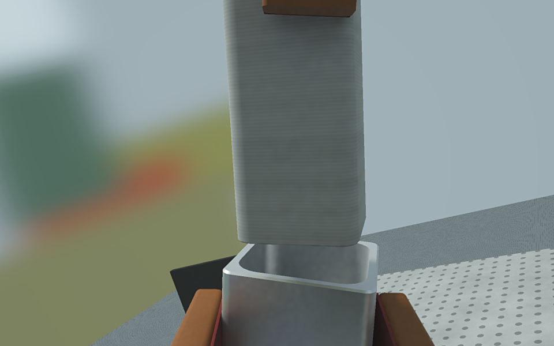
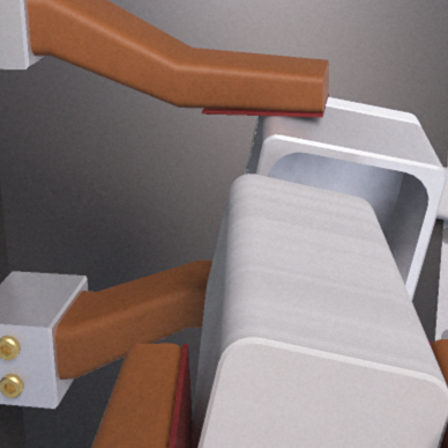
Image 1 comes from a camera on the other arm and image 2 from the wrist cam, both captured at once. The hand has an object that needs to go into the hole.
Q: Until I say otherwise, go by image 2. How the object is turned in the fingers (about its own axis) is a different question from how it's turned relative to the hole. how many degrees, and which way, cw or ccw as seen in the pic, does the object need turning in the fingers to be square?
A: 14.5° ccw
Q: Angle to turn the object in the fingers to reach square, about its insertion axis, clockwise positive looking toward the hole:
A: -14.5°
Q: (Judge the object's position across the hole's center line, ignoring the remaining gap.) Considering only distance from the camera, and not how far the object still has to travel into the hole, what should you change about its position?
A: Move it farther from the camera
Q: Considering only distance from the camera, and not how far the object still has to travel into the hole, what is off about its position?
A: It is too close to the camera
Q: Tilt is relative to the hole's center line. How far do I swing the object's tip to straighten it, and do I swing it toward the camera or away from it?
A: 5.3°, toward the camera
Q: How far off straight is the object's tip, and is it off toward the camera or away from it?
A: 5.3°, away from the camera
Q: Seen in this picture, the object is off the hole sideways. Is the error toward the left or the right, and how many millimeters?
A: Toward the left, 8 mm
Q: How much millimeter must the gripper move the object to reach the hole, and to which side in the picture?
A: 8 mm to the right
